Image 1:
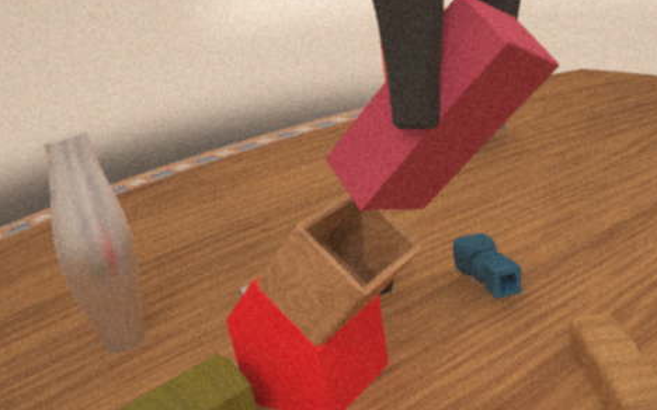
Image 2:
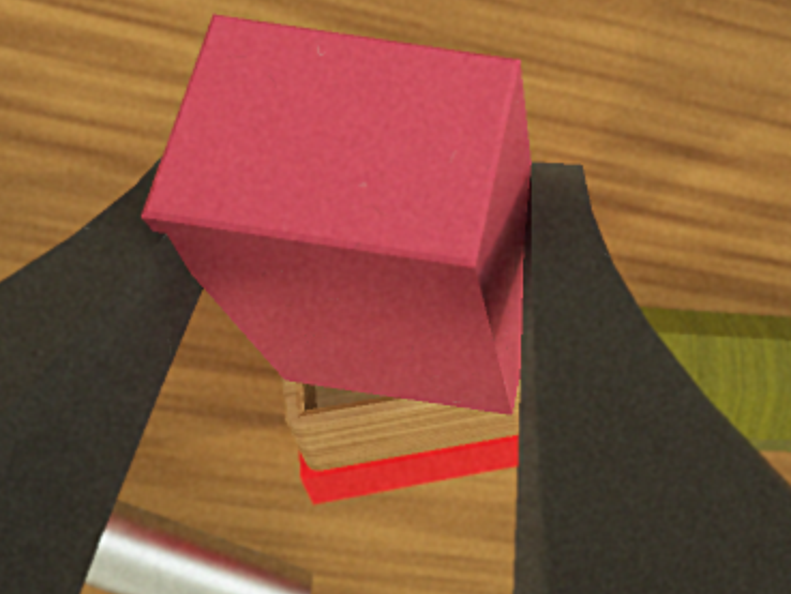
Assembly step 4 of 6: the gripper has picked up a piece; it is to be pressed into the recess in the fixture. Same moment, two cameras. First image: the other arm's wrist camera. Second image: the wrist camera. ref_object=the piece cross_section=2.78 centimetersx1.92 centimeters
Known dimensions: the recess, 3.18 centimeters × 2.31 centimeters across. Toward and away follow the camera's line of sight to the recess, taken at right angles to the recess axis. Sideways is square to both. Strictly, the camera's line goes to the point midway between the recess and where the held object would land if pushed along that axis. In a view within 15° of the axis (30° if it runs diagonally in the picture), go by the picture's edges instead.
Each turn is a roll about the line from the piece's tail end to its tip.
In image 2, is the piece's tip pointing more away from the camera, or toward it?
Away
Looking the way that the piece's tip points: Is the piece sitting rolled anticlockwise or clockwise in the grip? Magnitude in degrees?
8° clockwise
